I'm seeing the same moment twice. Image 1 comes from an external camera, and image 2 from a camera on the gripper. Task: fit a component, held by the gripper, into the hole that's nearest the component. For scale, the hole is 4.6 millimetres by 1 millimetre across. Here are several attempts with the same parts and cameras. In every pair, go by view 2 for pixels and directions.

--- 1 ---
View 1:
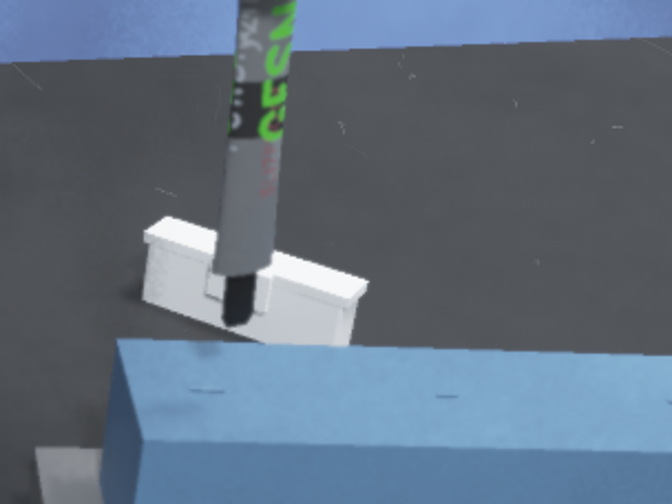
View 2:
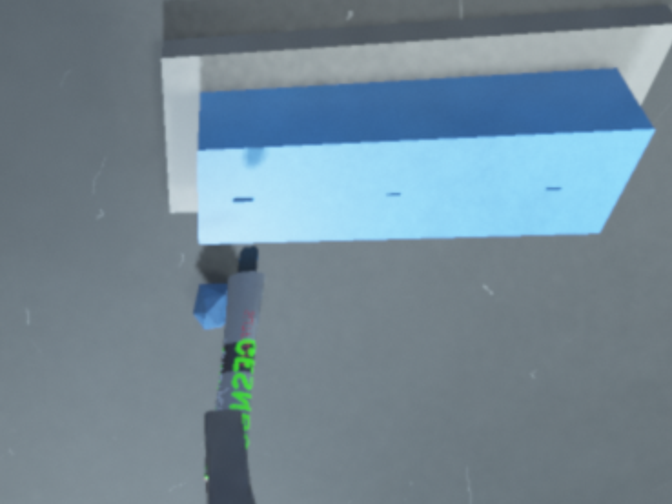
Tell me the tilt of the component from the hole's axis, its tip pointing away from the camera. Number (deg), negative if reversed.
-6
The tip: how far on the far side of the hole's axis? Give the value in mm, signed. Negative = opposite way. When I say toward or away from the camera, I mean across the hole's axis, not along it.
4
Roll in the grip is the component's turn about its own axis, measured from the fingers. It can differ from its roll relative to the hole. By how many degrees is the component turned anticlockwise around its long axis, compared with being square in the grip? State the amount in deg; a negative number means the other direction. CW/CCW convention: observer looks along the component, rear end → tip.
13
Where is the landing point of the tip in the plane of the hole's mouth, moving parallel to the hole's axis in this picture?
(248, 213)
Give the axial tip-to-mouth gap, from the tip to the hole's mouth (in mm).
12 mm

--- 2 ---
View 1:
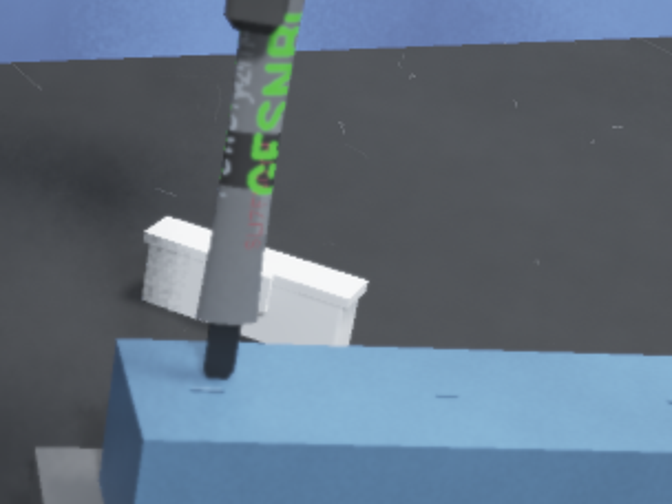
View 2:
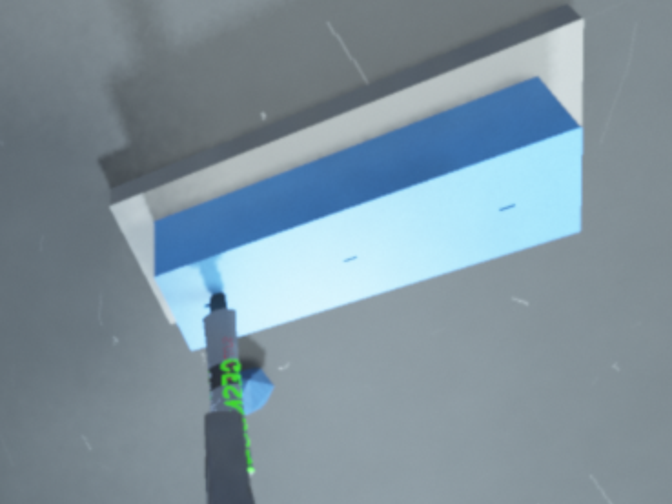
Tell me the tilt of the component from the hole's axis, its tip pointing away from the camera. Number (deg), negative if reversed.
4
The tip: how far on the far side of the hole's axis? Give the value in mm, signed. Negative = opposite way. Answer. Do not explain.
-3
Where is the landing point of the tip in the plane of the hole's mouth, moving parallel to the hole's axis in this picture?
(217, 293)
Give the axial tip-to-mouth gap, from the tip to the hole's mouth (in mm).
0 mm

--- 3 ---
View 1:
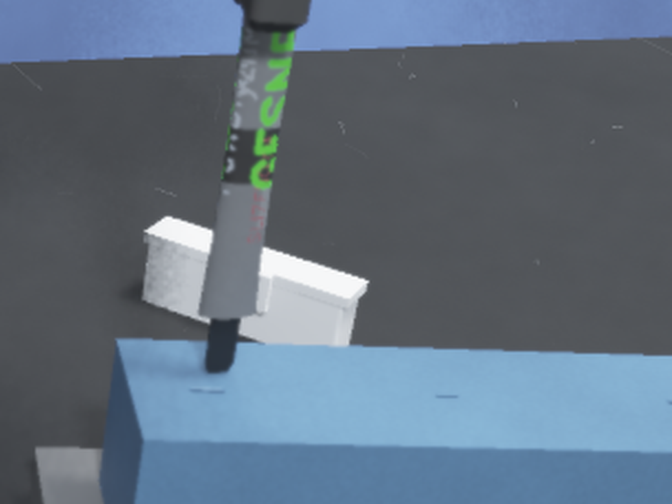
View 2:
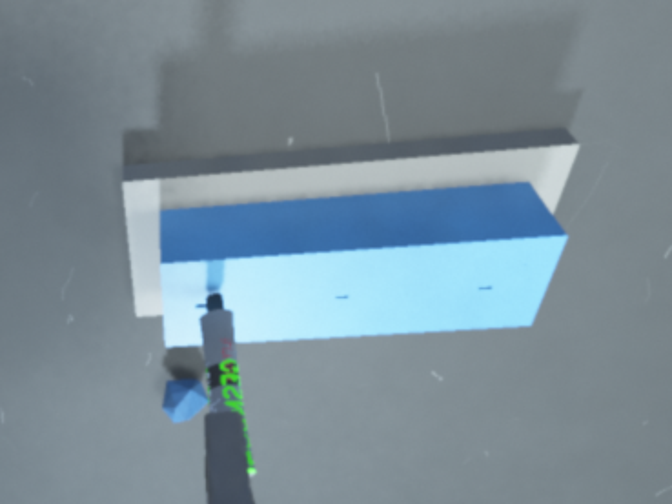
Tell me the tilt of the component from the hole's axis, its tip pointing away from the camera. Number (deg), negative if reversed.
3
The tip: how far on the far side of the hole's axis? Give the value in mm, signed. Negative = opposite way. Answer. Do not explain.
-4
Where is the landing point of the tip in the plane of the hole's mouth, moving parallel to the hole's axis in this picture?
(213, 292)
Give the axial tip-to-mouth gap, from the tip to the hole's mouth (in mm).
0 mm
